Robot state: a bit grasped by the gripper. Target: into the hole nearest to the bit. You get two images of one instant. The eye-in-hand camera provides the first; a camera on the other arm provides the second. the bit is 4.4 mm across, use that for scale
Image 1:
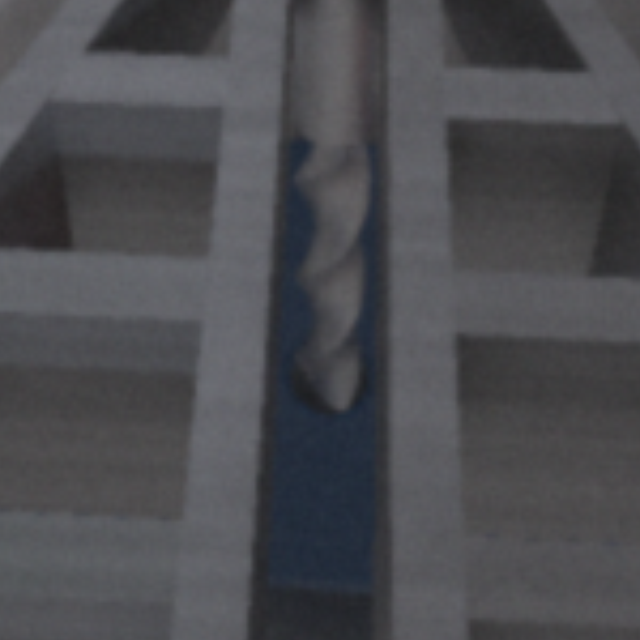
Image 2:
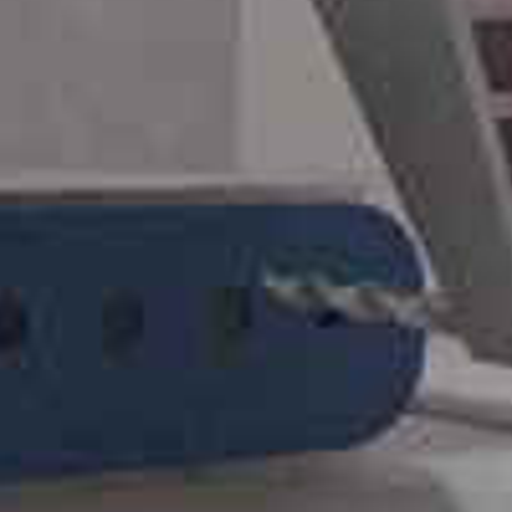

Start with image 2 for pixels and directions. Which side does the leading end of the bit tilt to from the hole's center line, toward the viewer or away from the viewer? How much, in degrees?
away, 1 degree
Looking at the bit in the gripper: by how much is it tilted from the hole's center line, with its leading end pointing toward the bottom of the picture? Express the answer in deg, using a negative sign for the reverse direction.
0
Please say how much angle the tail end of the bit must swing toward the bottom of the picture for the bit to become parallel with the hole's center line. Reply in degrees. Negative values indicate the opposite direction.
0
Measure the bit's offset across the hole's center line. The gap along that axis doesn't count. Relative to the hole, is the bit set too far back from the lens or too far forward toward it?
Too far forward toward the lens, 0.9 mm.
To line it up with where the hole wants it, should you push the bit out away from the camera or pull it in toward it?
Push out
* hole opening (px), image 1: [329, 370]
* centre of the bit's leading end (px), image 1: [326, 380]
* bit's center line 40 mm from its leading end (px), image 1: [336, 32]
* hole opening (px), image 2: [232, 312]
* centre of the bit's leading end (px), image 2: [270, 283]
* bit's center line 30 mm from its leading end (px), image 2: [430, 309]
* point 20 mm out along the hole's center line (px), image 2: [331, 331]
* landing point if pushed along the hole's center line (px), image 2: [232, 277]
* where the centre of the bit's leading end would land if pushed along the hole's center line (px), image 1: [326, 433]
